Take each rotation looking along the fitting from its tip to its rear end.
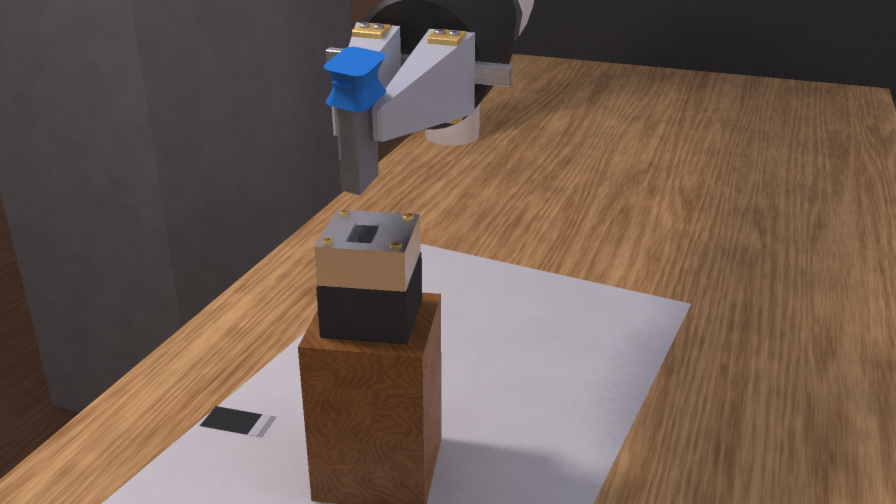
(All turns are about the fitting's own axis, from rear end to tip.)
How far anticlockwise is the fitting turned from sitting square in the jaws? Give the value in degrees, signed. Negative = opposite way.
5
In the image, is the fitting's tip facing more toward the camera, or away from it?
Away
